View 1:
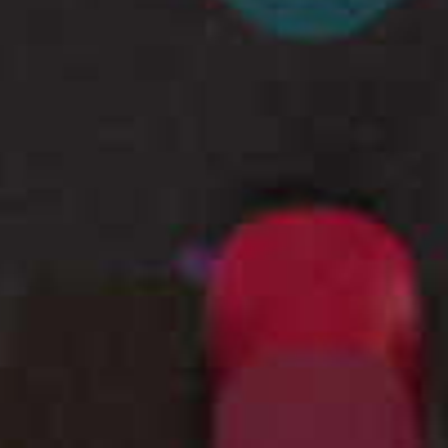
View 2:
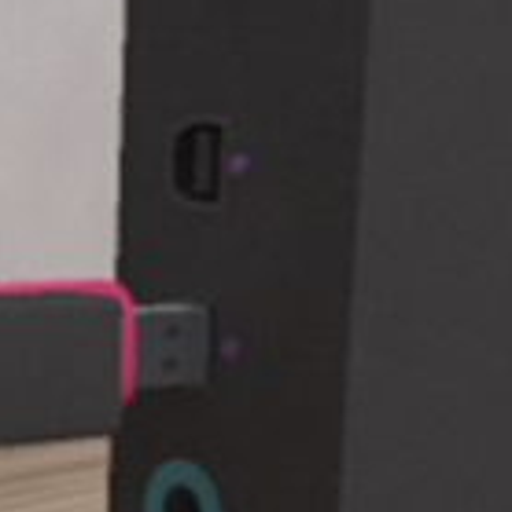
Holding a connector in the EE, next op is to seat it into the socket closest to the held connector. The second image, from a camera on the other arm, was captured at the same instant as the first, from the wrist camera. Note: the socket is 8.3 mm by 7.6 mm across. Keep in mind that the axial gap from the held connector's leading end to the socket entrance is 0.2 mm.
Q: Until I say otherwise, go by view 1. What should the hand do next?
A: It's lined up and straight, so push it straight in.
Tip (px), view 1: [310, 261]
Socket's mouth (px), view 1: [310, 260]
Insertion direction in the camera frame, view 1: [0.00, -0.30, 0.95]
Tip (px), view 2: [188, 341]
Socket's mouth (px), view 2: [189, 342]
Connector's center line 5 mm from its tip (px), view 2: [153, 343]
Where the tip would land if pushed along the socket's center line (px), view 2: [189, 341]
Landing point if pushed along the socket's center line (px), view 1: [310, 260]
